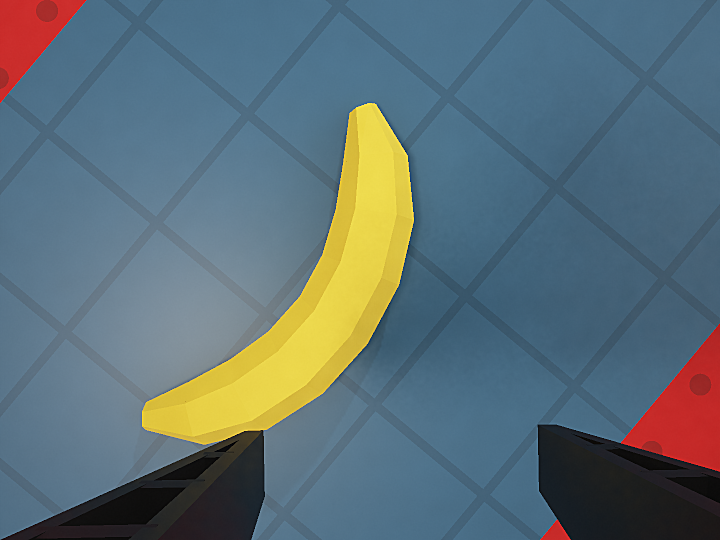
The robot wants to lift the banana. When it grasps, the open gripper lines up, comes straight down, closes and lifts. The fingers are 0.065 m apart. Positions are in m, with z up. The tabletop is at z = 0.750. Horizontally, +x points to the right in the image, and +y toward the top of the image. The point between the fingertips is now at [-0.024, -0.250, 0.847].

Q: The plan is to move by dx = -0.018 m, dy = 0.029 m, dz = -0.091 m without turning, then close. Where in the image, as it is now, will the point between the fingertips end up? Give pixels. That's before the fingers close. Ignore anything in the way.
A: [337, 312]

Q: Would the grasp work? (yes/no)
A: yes

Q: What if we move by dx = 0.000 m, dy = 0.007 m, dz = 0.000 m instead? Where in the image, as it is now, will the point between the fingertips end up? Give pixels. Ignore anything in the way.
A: [401, 432]

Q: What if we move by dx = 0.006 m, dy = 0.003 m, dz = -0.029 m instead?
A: [413, 416]
